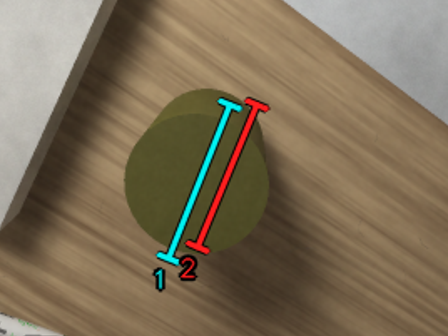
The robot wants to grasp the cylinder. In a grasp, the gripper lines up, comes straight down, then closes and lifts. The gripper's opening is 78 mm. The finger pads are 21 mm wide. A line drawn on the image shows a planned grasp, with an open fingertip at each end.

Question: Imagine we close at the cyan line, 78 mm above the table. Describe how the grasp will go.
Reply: It's held firmly, and lifts cleanly.
